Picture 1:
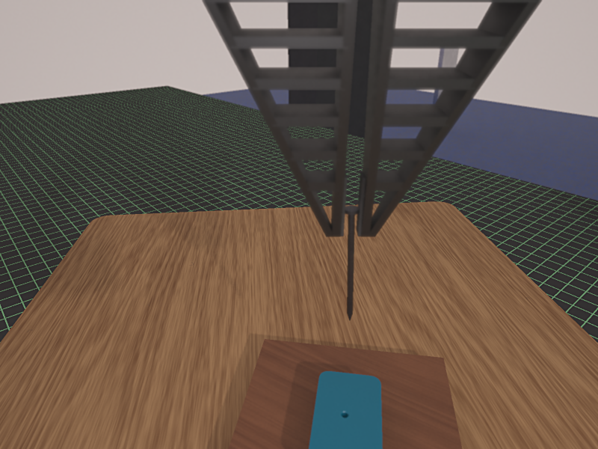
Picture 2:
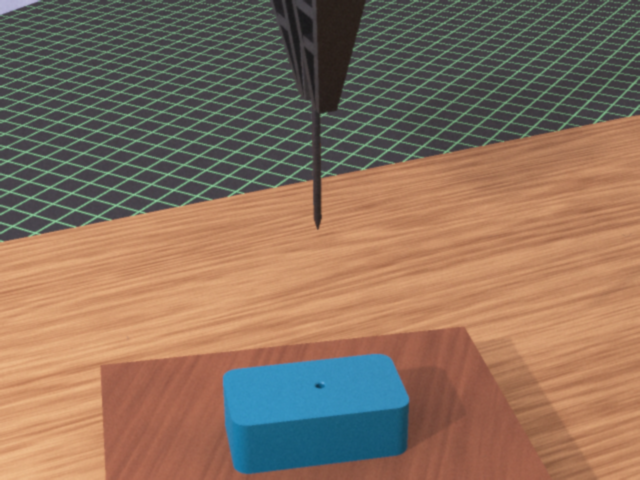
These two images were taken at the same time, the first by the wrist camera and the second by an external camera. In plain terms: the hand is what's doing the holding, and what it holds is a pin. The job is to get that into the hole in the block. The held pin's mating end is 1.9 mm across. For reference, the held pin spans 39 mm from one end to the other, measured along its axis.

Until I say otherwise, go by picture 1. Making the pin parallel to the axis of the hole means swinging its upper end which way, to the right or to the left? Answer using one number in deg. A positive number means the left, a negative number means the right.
-2

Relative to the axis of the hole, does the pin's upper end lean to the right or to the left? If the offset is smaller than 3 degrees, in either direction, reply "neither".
neither

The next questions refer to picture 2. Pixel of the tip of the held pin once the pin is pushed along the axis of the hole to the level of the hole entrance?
[318, 384]

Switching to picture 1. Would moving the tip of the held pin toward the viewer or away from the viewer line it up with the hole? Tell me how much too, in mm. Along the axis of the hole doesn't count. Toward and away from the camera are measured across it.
0 mm

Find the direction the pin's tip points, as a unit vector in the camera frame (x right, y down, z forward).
[0.04, 0.90, 0.44]

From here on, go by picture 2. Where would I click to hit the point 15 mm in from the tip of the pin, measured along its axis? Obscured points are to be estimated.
[316, 169]

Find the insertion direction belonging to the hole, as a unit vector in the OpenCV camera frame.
[0.00, 0.89, 0.46]

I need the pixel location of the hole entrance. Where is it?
[320, 385]

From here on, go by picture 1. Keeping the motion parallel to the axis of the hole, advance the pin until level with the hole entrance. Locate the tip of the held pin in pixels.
[343, 415]

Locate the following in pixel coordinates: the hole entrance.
[344, 414]

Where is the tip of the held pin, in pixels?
[349, 320]

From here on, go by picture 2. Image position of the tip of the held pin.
[317, 229]

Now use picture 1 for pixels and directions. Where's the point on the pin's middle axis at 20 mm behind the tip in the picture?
[350, 266]

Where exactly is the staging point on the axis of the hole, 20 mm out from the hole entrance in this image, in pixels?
[347, 373]

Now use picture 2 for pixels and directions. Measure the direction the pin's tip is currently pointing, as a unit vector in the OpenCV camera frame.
[0.01, 0.90, 0.43]
